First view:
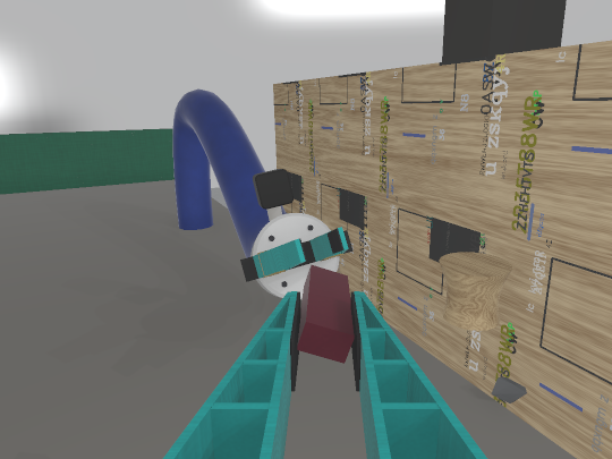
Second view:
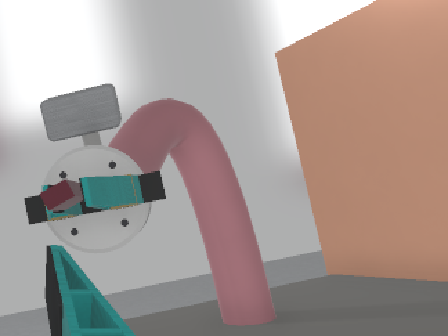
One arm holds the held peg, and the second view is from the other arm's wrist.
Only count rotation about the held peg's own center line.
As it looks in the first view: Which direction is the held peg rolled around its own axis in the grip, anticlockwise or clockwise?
clockwise
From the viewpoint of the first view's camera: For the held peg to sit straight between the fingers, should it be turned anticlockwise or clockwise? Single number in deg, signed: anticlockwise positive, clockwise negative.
18.0
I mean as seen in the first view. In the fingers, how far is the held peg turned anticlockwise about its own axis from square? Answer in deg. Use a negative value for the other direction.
-18.0
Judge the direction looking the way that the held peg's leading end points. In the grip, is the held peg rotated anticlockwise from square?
no
